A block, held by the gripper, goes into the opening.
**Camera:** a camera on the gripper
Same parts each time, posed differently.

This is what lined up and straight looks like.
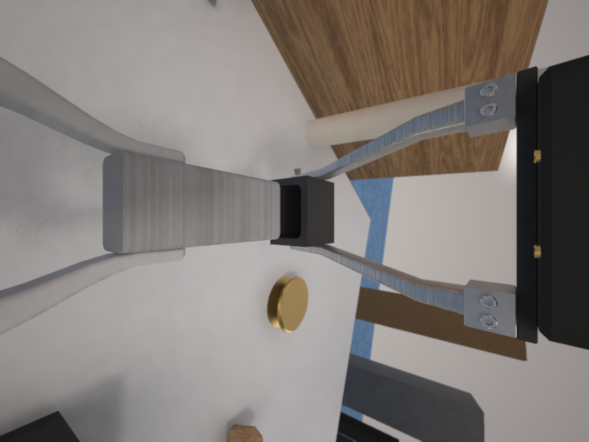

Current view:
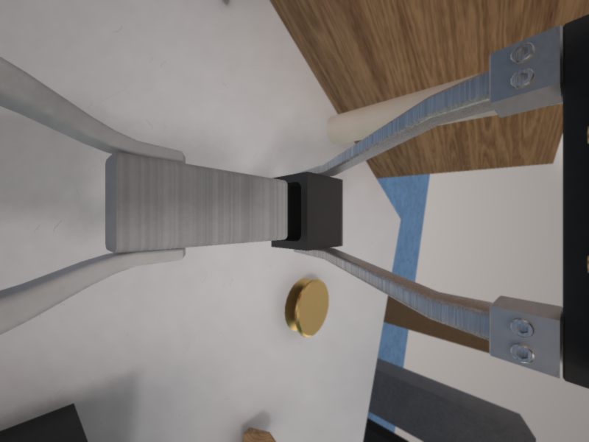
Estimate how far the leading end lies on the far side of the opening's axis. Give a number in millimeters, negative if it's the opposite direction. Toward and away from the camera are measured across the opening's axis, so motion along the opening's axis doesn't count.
0

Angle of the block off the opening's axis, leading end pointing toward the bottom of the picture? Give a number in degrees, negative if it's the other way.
-0.1

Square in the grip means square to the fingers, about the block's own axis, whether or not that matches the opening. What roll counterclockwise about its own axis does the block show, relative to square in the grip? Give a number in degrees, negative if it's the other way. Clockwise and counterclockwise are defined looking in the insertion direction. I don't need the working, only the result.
0.0

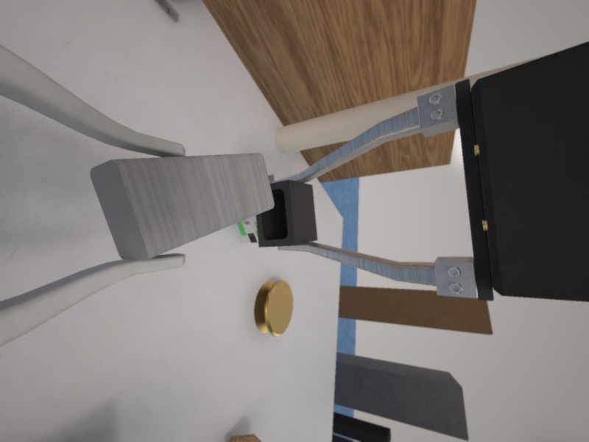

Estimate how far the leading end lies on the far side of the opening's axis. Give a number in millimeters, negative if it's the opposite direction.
-3

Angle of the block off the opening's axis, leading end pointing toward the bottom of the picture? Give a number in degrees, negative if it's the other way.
-13.4

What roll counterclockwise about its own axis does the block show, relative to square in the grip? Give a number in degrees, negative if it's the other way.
5.3
